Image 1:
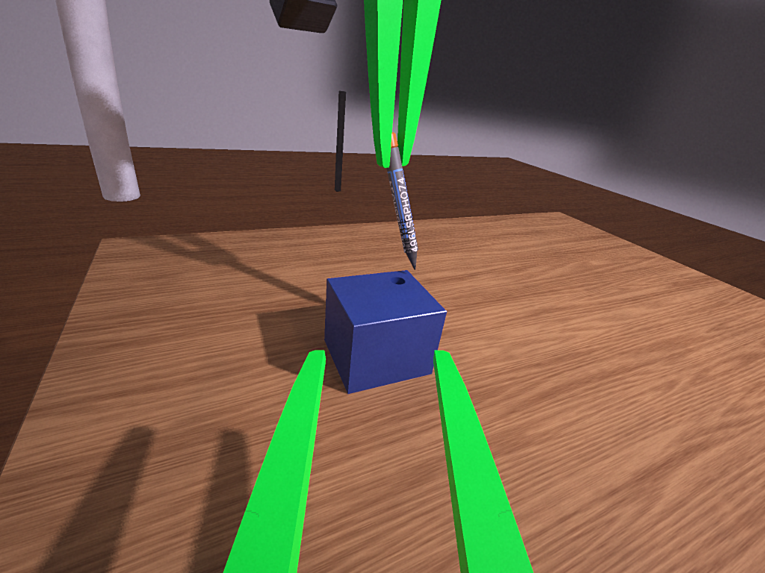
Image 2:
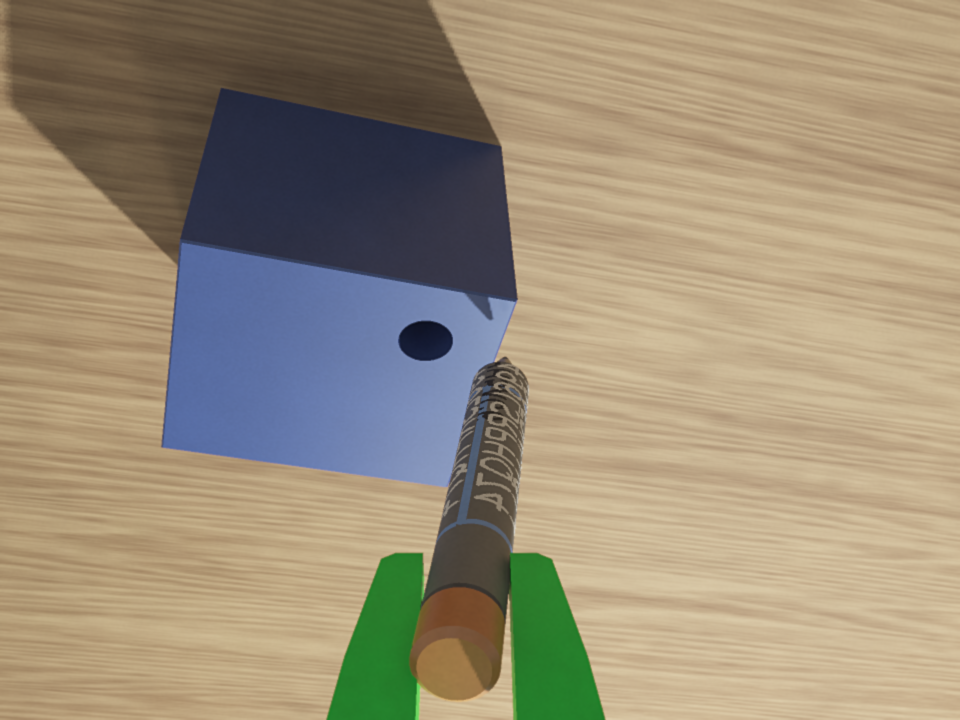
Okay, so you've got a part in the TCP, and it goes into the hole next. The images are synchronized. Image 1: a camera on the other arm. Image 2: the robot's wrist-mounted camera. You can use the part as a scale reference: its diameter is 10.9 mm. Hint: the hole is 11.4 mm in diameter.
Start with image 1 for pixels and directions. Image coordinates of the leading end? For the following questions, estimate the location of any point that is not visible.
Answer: (415, 269)
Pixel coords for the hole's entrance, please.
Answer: (397, 280)
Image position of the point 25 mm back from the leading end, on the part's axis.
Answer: (408, 238)
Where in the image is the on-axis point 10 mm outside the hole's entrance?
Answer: (399, 268)
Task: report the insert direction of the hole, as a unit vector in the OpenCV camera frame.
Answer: [-0.11, 0.86, 0.50]
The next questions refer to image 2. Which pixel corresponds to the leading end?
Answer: (505, 358)
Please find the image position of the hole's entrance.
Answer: (425, 341)
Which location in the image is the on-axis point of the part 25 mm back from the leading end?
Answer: (496, 409)
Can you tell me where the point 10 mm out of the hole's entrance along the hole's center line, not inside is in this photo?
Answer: (425, 374)
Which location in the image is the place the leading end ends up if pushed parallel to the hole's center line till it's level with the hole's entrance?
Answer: (503, 340)
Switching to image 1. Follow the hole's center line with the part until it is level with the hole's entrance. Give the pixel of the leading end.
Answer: (413, 276)
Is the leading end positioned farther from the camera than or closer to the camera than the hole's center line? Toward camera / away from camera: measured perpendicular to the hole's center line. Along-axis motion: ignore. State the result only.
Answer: farther
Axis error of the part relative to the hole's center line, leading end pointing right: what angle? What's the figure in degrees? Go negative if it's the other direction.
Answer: +20
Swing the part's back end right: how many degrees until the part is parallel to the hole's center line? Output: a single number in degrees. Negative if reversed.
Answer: +20
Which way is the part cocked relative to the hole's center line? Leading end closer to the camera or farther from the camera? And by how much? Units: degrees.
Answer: 10° closer
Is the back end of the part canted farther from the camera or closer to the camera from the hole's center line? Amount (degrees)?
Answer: 10° farther
